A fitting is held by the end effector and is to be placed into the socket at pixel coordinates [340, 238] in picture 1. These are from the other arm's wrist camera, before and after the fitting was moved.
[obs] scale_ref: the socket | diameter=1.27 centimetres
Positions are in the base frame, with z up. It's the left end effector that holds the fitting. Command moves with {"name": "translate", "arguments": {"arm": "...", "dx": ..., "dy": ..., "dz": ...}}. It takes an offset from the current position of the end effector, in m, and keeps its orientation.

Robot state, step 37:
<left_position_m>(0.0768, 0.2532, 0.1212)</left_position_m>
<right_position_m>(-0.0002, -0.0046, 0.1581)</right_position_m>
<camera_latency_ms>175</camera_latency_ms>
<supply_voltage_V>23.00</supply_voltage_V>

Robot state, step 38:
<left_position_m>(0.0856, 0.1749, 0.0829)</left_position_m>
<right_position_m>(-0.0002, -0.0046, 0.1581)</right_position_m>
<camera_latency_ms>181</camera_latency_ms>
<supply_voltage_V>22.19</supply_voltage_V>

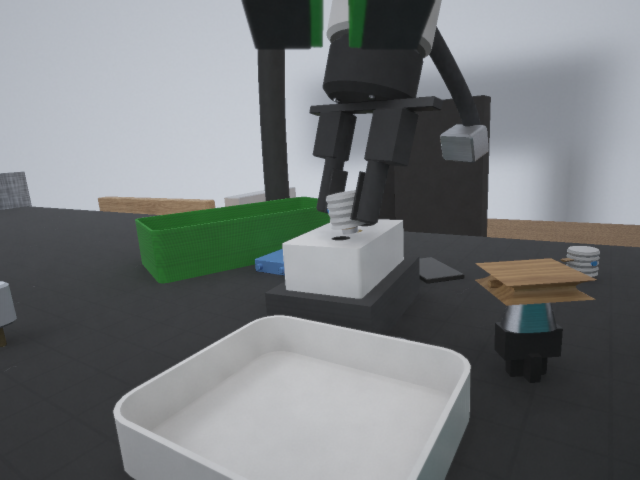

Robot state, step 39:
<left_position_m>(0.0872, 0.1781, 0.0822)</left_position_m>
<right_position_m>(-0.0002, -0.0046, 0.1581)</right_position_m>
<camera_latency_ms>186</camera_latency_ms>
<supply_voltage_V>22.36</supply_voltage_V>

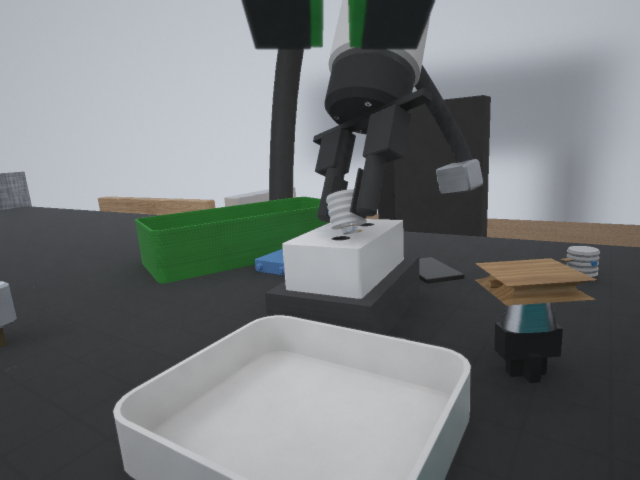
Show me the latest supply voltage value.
22.36 V

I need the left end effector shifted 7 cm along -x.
{"name": "translate", "arguments": {"arm": "left", "dx": -0.0700, "dy": 0.0000, "dz": 0.0000}}

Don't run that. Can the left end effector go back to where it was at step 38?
{"name": "translate", "arguments": {"arm": "left", "dx": -0.0016, "dy": -0.0032, "dz": 0.0007}}
